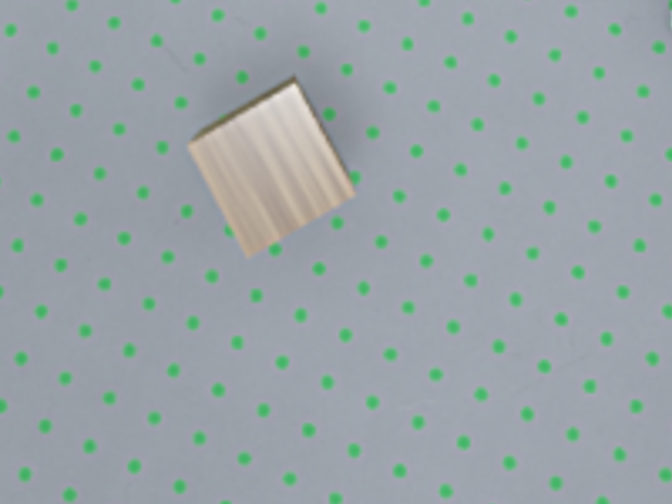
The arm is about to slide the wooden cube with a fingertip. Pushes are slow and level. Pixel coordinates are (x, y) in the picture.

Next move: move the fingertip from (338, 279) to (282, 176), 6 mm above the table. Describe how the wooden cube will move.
It slides along with almost no turn.
